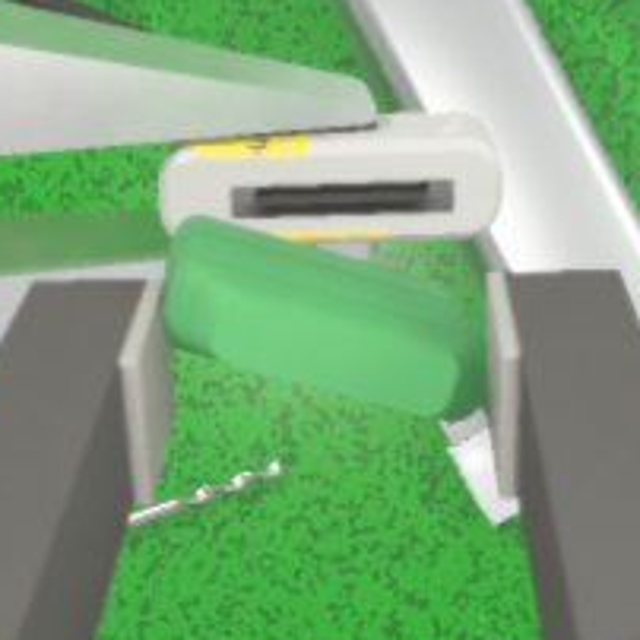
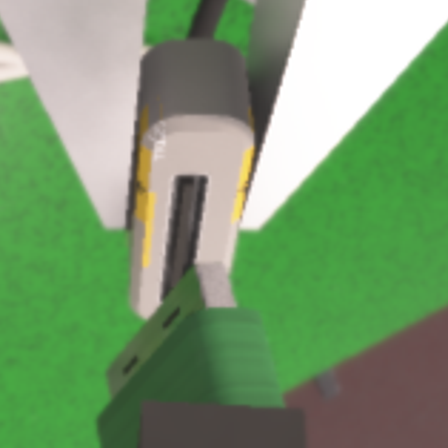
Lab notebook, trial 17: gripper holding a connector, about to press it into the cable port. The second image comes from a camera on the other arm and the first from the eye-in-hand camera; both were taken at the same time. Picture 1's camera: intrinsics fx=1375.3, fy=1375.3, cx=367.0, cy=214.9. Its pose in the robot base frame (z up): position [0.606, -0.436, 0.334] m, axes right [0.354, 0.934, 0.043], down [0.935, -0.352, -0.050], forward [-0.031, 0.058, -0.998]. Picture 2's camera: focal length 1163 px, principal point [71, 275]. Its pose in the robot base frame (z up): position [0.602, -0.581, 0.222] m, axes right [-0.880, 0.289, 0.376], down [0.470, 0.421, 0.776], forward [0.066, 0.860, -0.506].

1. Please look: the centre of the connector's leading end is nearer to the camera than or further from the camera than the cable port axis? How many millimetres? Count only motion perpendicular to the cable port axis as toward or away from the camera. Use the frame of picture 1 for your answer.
Further, 4.6 mm
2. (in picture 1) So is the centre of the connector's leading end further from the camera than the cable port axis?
Yes
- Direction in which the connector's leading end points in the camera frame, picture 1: [-0.13, -0.17, 0.98]
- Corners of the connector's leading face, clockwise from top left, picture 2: [194, 260], [226, 262], [131, 370], [103, 370]
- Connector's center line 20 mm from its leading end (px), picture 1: [317, 308]
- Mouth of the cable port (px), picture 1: [342, 199]
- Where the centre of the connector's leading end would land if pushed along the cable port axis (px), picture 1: [306, 229]
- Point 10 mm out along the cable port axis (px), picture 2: [185, 299]
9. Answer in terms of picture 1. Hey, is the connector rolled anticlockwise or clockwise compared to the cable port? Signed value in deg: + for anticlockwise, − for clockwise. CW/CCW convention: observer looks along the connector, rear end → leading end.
-20
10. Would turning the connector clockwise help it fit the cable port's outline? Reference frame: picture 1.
No.
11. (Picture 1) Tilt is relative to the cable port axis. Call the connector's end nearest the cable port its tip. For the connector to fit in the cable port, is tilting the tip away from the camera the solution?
No
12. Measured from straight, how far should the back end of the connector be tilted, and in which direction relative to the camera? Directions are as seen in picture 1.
9°, away from the camera
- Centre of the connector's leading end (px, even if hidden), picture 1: [304, 272]
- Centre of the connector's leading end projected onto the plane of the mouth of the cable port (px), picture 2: [155, 221]
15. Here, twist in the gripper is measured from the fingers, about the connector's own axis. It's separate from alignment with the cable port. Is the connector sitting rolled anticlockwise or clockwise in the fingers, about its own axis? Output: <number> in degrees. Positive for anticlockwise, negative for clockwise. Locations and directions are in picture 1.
-19
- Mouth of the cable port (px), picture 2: [182, 243]
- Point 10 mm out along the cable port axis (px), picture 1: [342, 223]
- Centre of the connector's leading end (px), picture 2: [160, 320]
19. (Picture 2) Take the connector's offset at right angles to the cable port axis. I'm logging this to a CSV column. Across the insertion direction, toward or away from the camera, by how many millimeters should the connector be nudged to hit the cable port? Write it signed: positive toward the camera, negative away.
-5.8
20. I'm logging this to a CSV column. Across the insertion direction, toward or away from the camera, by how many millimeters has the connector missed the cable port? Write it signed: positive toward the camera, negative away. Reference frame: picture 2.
5.8
